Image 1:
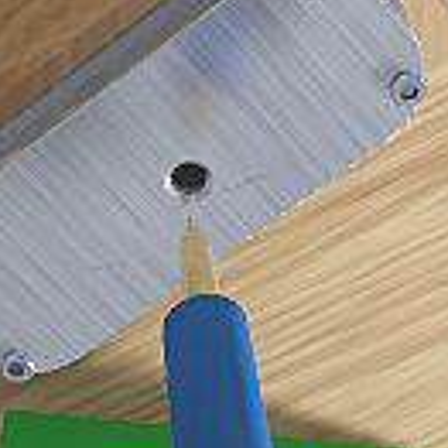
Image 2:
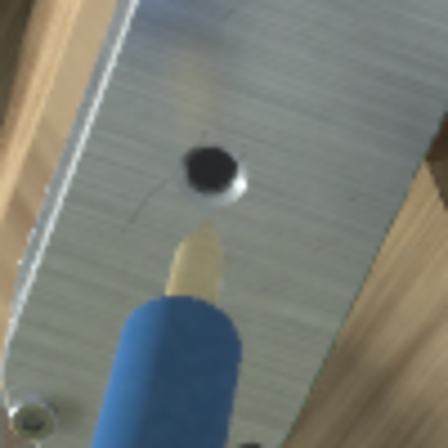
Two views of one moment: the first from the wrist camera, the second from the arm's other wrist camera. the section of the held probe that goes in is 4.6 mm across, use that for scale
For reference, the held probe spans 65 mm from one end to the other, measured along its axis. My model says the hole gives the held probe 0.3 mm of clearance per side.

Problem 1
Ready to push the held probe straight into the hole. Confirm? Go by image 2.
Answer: No. Tilt the held probe's rear end 5° right, pivoting on its tip. Then guide it straight in.
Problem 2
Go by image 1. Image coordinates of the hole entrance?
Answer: [188, 181]
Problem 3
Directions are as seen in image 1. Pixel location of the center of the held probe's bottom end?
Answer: [189, 220]
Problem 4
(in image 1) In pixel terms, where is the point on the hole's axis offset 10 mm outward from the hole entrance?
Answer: [188, 221]
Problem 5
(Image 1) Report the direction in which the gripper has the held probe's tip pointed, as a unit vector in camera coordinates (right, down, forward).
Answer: [-0.12, -0.41, 0.90]
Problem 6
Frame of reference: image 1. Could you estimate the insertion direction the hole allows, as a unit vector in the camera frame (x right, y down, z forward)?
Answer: [-0.03, -0.37, 0.93]
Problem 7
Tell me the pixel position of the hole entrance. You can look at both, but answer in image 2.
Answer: [211, 175]
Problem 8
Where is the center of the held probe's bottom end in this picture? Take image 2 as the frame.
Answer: [208, 223]
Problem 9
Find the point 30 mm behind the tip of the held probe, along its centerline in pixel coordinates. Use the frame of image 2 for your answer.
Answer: [169, 399]
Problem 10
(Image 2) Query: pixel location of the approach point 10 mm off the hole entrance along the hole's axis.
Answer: [210, 224]
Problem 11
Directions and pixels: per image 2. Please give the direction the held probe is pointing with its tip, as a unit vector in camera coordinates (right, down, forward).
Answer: [0.15, -0.55, 0.82]
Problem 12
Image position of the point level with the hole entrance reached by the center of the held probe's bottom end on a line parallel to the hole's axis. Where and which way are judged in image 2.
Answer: [209, 176]
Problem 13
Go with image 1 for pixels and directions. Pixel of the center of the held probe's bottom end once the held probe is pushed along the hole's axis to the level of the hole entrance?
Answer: [190, 182]
